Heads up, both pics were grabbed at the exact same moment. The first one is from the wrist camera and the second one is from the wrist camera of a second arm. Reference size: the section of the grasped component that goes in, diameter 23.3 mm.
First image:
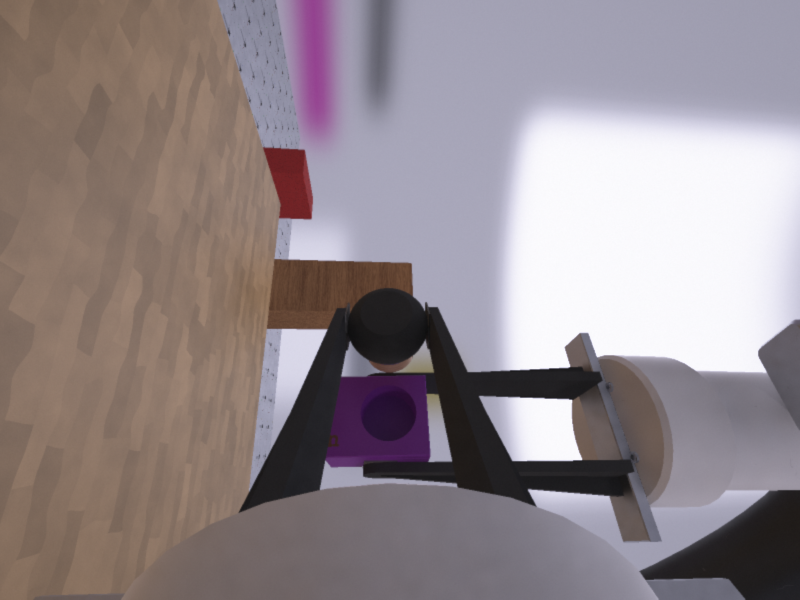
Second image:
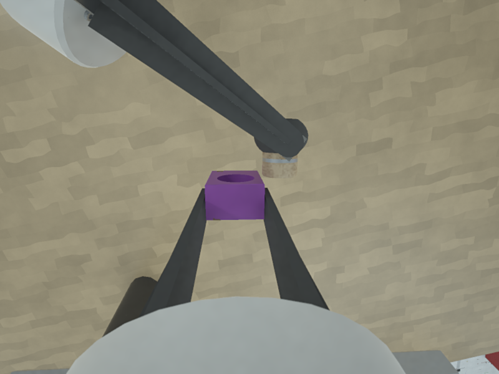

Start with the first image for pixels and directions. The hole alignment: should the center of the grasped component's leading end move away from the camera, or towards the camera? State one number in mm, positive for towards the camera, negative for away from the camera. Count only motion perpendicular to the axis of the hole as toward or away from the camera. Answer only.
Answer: 29
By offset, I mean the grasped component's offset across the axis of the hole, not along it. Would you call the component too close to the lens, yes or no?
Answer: No
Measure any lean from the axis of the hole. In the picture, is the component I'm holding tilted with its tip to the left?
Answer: No
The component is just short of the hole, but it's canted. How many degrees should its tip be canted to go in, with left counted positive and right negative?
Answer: +1.6°
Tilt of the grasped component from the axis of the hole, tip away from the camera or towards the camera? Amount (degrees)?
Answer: Towards, 0.3°
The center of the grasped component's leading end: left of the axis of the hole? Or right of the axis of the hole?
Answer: Right
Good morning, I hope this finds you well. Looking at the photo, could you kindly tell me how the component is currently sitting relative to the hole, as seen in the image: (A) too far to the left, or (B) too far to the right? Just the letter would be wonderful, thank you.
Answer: B
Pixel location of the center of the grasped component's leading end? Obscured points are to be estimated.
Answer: (390, 351)
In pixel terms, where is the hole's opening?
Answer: (388, 412)
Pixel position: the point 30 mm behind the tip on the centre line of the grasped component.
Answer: (387, 319)
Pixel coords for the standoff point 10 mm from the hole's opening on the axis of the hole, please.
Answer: (388, 404)
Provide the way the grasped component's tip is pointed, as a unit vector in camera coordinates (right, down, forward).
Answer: [0.03, 0.57, 0.82]
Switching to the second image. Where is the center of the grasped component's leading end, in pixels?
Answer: (279, 175)
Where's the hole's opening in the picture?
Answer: (235, 177)
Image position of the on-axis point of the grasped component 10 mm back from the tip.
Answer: (279, 160)
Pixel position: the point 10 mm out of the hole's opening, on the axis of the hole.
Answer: (235, 163)
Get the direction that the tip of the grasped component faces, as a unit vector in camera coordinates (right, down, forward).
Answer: [-0.01, 0.98, 0.21]
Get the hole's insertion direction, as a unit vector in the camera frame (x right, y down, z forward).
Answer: [0.00, 0.97, 0.24]
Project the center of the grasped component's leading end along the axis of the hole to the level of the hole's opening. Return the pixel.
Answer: (279, 177)
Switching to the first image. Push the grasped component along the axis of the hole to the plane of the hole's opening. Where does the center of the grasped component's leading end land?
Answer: (390, 352)
